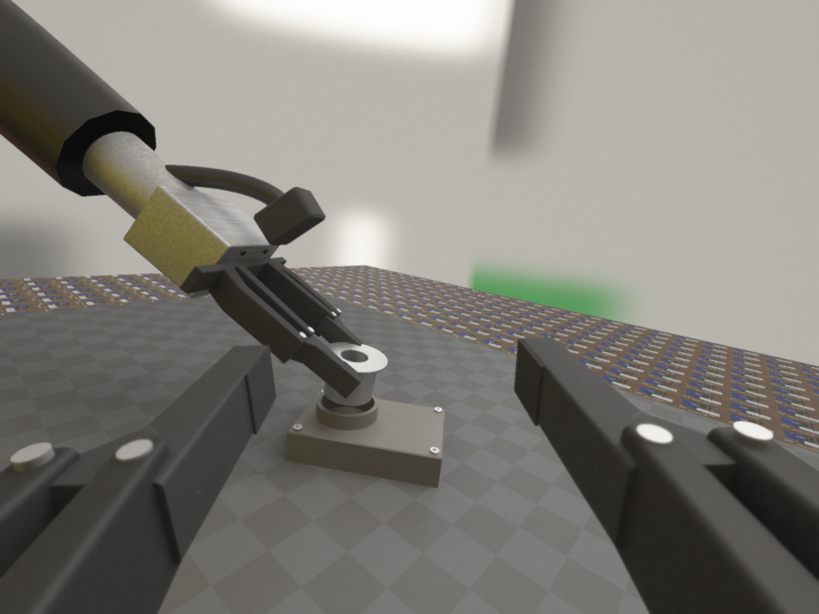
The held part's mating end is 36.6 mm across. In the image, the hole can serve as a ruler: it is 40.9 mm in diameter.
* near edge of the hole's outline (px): [347, 414]
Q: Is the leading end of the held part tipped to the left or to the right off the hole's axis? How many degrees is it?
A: left, 5.1°
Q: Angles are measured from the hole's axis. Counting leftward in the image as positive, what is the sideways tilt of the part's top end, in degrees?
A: -5.1°
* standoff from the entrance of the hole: 9 mm
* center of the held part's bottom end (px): [348, 392]
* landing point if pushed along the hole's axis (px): [347, 403]
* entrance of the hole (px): [348, 401]
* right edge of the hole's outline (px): [374, 402]
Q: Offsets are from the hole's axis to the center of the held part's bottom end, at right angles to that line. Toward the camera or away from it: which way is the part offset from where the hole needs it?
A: Toward
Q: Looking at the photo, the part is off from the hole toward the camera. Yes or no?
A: Yes
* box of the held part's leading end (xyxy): [323, 380, 371, 405]
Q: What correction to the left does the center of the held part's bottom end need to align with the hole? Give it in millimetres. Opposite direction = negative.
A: 0
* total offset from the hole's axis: 4 mm
